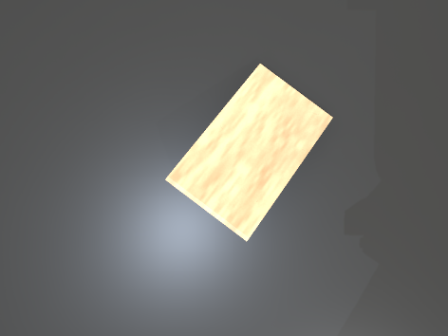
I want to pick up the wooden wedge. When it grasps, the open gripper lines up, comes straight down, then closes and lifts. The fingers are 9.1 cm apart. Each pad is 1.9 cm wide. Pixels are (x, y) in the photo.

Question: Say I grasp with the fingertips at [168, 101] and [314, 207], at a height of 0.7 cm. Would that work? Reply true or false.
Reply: true
